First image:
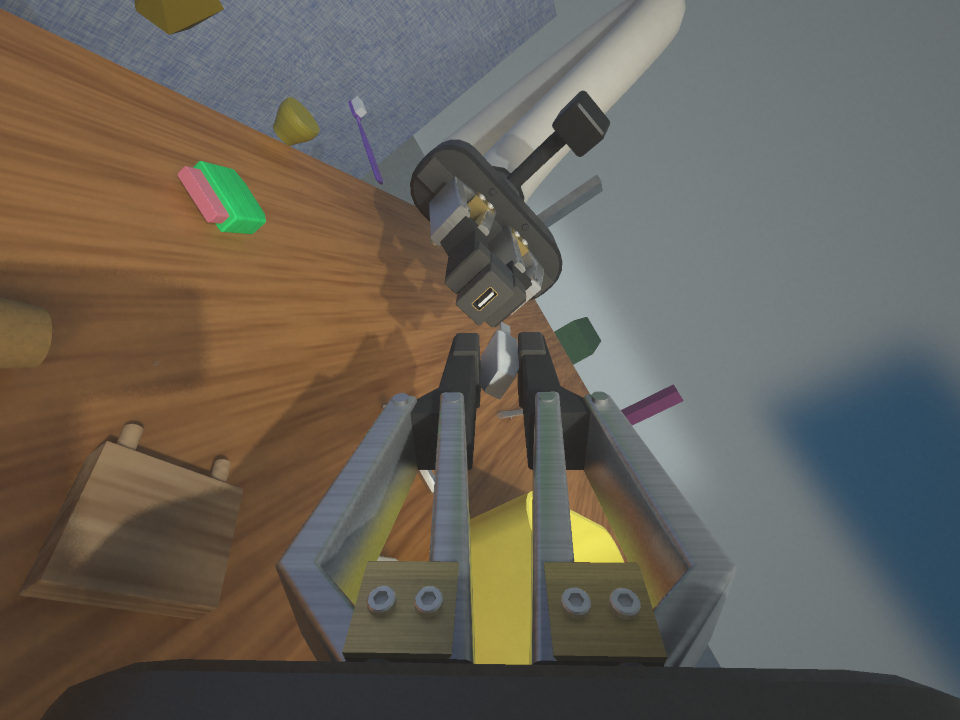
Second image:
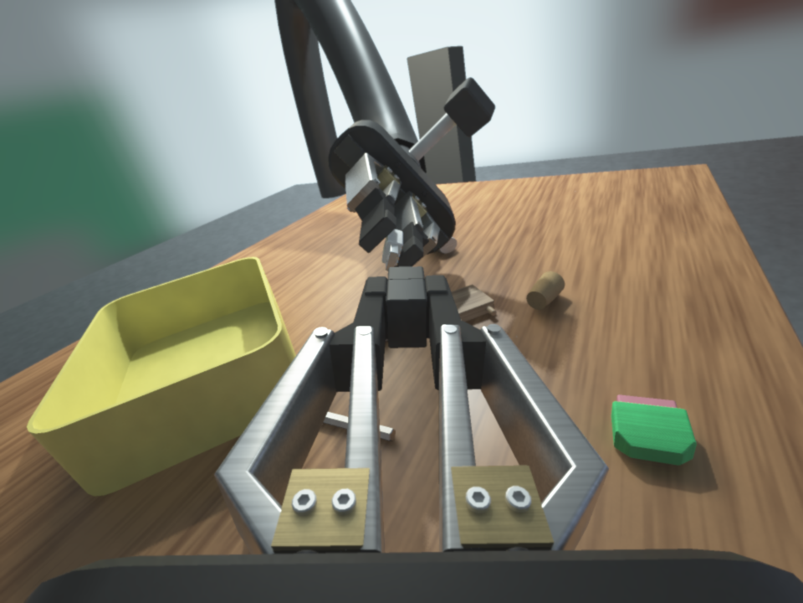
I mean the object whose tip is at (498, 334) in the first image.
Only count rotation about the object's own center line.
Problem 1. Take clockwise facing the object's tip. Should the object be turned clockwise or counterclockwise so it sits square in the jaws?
clockwise
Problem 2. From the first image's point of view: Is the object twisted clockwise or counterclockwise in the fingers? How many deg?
clockwise, 30.4 deg
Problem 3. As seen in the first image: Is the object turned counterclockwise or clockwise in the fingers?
clockwise
